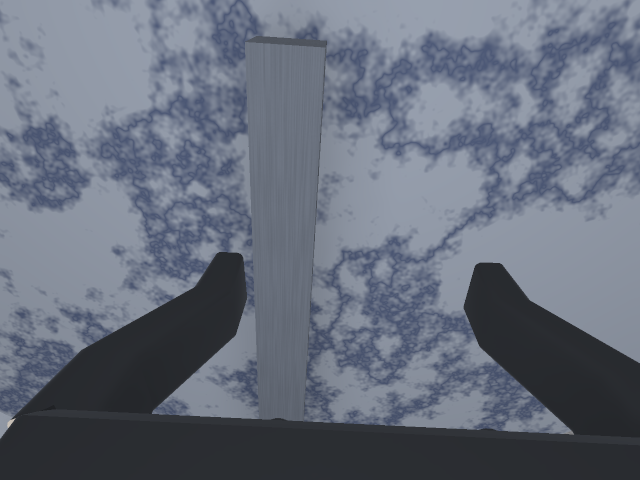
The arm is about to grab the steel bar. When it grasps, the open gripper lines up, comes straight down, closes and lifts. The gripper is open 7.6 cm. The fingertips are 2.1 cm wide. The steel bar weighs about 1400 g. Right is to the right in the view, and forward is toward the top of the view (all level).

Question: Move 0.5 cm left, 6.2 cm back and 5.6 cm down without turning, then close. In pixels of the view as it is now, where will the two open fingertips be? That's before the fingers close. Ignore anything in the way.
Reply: [267, 305] and [407, 311]

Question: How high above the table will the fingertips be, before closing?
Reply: 1.2 cm

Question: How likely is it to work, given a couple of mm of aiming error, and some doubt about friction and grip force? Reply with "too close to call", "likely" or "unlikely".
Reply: unlikely

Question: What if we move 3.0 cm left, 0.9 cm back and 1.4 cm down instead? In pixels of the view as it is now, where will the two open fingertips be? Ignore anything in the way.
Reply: [178, 273] and [374, 281]

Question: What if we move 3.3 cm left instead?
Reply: [149, 276] and [369, 285]

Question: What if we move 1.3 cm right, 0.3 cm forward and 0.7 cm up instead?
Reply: [281, 284] and [519, 294]

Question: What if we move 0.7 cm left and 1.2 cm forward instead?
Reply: [220, 249] and [454, 258]
